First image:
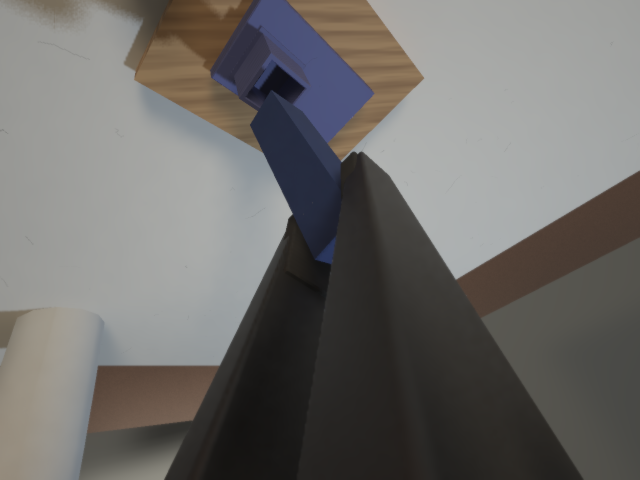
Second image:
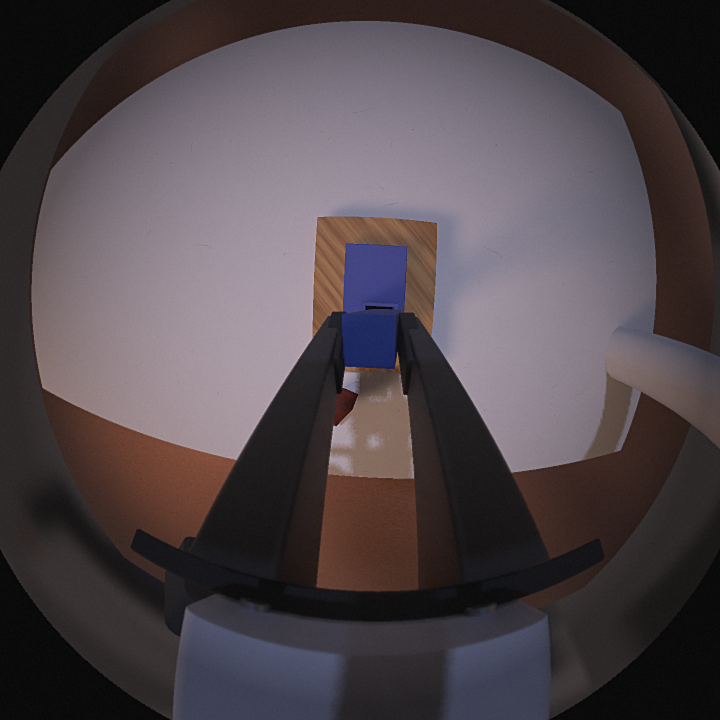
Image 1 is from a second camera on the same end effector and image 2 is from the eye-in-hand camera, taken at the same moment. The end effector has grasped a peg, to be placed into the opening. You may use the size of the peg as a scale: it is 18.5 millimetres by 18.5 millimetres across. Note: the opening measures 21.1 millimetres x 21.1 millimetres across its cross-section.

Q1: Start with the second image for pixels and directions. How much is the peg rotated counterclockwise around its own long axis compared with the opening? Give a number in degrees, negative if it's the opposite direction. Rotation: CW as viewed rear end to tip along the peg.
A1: 2

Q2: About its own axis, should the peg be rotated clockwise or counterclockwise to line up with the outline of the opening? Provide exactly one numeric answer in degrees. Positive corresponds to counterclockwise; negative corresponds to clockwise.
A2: -2

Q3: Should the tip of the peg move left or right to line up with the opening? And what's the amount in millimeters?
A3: Left, 4.7 mm

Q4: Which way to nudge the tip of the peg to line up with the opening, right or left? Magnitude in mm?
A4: Left, 4.7 mm

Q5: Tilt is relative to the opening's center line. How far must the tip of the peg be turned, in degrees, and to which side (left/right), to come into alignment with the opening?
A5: 8 degrees, left
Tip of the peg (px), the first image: (276, 118)
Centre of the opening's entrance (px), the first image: (276, 93)
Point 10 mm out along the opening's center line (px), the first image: (280, 103)
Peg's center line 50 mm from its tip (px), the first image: (313, 176)
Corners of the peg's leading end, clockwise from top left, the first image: (271, 89), (302, 111), (281, 142), (249, 125)
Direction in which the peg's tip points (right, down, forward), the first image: [-0.36, -0.68, 0.63]
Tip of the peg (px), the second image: (387, 322)
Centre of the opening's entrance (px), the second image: (379, 320)
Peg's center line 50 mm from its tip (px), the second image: (379, 330)
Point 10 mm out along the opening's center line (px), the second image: (379, 321)
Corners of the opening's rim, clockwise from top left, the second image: (365, 305), (394, 307), (392, 335), (364, 333)
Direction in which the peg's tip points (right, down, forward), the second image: [0.18, -0.22, 0.96]
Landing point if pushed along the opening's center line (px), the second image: (385, 320)
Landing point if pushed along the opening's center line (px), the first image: (270, 100)
